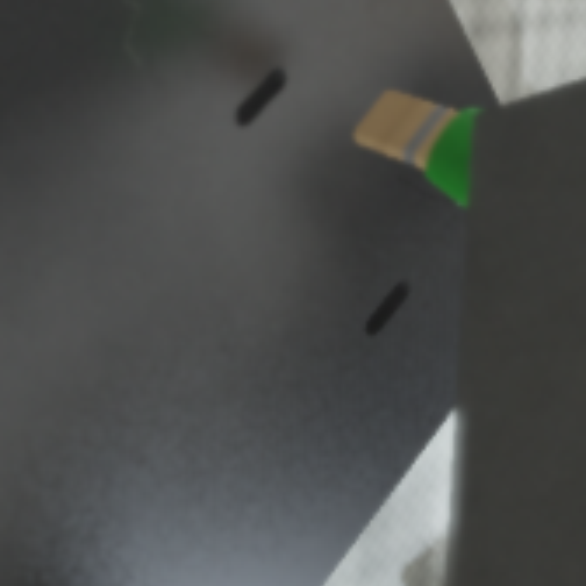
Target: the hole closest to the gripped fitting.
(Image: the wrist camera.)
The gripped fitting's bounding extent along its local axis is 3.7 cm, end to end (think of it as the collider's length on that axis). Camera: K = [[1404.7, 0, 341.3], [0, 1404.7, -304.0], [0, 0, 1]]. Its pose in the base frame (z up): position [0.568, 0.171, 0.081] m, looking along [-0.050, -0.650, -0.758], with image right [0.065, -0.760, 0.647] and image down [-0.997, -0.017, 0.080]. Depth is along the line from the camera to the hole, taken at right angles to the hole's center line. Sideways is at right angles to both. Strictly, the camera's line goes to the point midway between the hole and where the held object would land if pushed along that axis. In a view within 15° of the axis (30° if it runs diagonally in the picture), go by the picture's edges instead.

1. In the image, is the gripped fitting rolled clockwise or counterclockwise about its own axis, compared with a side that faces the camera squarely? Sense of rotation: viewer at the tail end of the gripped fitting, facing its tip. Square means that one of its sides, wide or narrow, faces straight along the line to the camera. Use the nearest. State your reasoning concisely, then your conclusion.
Across its tip, its midline runs from (355, 140) to (393, 92)
Square to the camera, that would run from (363, 147) to (384, 84)
So it's rolled about 28° clockwise
Final answer: Clockwise

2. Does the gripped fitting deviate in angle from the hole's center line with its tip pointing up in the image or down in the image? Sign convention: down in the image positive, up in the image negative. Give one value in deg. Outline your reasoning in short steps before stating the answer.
Tip at (374, 115)
10 mm back along its center line: (481, 155)
If it were straight, that would be at (481, 165)
The difference has a component of 9.4 px up in the image
At about 16.62 px/mm, that's 9.4 / 16.62 = 0.6 mm
Its tail end leans asin(0.6 / 10) = 3° that way, so its tip points down in the image
Final answer: 3

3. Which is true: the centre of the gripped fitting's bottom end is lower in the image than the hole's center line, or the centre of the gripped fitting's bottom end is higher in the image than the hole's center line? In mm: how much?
Higher, 2.1 mm

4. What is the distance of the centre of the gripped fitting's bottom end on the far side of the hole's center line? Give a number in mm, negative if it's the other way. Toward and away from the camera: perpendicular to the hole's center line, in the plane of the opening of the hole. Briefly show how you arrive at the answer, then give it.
Tip at (374, 115), hole at (261, 97)
Gap along the axis ≈ 5.8 mm
Pushed straight in, it lands at (319, 90)
Its miss has a component of 50.8 px away from the camera
Scale that way ≈ 10.54 px/mm
Offset = 50.8 / 10.54 = 4.8 mm
Final answer: 4.8

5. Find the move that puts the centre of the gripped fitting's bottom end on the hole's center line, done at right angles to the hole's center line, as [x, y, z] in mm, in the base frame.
[0.4, 5.2, 0.0]

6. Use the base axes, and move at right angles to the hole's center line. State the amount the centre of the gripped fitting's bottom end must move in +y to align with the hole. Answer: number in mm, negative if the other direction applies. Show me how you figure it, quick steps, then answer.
Move down in the image ≈ 2.1 mm, along [-0.88, 0.47, 0.00]
Move away from the camera ≈ -4.8 mm, along [-0.47, -0.88, 0.00]
y: 2.1 × 0.47 + -4.8 × -0.88 = 5.2 mm
Final answer: 5.2

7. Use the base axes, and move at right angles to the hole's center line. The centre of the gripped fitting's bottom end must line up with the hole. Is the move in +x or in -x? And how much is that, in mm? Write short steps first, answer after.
Move down in the image ≈ 2.1 mm, along [-0.88, 0.47, 0.00]
Move away from the camera ≈ -4.8 mm, along [-0.47, -0.88, 0.00]
x: 2.1 × -0.88 + -4.8 × -0.47 = 0.4 mm
Final answer: +x, 0.4 mm

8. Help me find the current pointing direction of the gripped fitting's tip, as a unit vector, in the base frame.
[-0.06, 0.00, -1.00]

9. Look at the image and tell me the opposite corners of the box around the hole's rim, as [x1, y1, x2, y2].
[234, 68, 286, 127]

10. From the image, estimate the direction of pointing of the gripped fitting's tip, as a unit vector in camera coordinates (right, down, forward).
[-0.65, -0.02, 0.76]

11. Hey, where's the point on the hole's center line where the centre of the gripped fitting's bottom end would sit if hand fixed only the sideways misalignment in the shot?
(314, 123)
